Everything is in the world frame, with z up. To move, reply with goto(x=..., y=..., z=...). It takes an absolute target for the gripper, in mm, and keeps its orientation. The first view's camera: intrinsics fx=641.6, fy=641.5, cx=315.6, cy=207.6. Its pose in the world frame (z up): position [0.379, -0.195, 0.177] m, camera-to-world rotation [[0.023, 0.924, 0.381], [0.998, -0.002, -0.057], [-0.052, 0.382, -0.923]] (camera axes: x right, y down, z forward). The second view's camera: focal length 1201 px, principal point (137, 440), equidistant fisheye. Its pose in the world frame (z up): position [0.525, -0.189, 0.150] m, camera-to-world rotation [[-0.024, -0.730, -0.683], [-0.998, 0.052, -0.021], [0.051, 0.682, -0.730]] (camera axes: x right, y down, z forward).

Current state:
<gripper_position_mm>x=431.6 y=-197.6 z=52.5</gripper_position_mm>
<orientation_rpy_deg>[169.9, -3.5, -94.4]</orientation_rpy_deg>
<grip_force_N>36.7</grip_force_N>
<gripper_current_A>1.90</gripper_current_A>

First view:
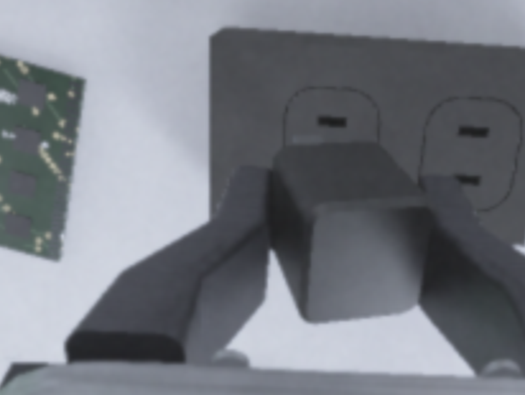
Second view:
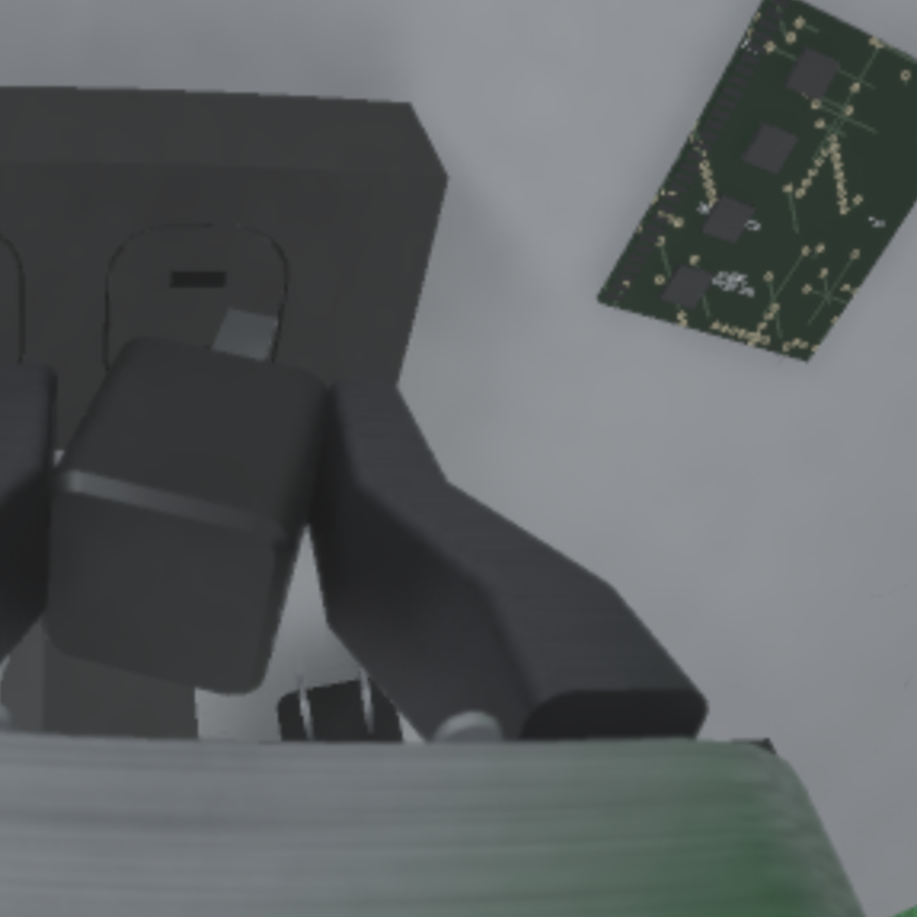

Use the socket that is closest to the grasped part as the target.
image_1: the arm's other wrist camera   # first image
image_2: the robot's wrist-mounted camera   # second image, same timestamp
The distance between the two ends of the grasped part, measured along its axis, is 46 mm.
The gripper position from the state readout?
x=431.6 y=-197.6 z=52.5

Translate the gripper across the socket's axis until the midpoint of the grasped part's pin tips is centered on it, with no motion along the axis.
goto(x=430.8, y=-191.7, z=52.5)
